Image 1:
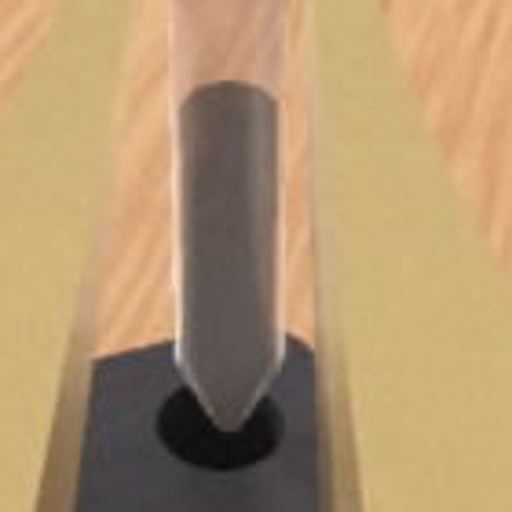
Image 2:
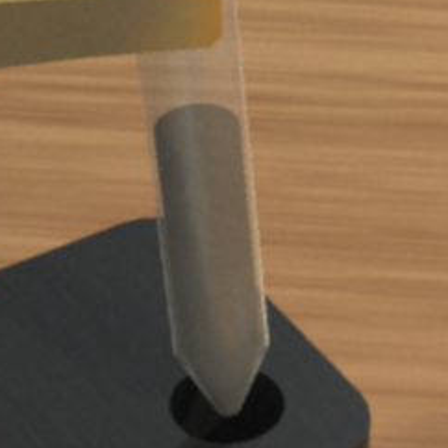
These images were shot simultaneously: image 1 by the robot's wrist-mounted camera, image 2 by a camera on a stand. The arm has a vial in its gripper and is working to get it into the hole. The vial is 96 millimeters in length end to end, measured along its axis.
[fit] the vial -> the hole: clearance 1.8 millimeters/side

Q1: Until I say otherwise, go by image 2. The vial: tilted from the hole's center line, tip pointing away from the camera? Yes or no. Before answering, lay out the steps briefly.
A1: Tip at [228, 407]
50 mm back along its center line: [198, 144]
If it were straight, that would be at [227, 152]
The difference has a component of 9.2 px away from the camera
At about 4.23 px/mm, that's 9.2 / 4.23 = 2.2 mm
Its rear end leans asin(2.2 / 50) = 3° that way, so its tip points towards the camera
=> No

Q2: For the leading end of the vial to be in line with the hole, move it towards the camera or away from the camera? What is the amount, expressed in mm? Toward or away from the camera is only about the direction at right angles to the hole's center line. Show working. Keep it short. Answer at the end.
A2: Image 2: tip at [228, 407], hole at [227, 403]
Image 1: tip at [229, 422], hole at [220, 423]
Let g be the gap along the axis, d the offset away from image 2's camera, and s the offset to the right in image 2
s ≈ 0.2 mm
In image 2 it looks -0.6 mm out along the axis: 0.73 g + 0.69 d = -0.6
In image 1 it looks 1.3 mm across the axis (right is positive): -1.0 d + 0.09 s = 1.3
Solving: g = 0.4 mm, d = -1.3 mm
=> Away, 1.3 mm
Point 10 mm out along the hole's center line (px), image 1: [223, 366]
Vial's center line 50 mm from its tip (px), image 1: [229, 129]
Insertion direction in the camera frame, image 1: [-0.06, 0.92, 0.39]
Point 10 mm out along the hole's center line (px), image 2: [226, 356]
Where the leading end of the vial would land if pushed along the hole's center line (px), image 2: [228, 409]
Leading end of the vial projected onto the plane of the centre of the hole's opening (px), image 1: [229, 423]

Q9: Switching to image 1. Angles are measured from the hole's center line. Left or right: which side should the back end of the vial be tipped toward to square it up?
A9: Right

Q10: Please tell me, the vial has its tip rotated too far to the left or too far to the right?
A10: Too far to the right.
